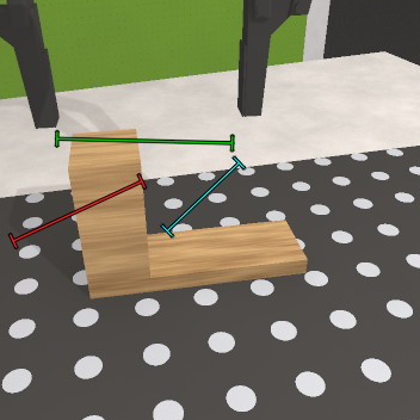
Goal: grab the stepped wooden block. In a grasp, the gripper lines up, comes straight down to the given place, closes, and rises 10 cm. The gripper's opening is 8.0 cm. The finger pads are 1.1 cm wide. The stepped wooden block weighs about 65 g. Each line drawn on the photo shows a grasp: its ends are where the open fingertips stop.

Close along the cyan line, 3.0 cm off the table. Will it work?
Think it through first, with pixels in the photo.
Open fingertips: (167, 230) and (239, 162)
Way in: a finger hits the stepped wooden block at (140, 158).
Answer: No
